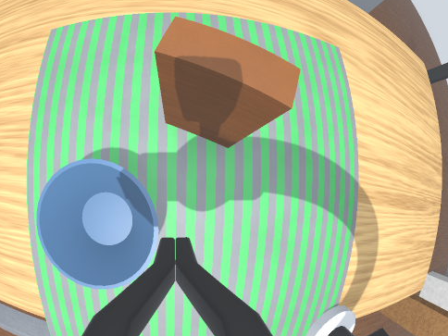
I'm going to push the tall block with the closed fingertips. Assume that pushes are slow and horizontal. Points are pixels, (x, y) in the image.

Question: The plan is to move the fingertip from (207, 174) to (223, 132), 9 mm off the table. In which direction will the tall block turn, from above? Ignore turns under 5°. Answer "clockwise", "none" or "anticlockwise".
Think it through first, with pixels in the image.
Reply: In the image, it goes mostly up.
The center of mass is at (211, 101). Projected to the push's height, it's at (202, 121).
The push's line passes right of the center of mass.
Pushing up, right of the center of mass, turns it counterclockwise.
Answer: anticlockwise
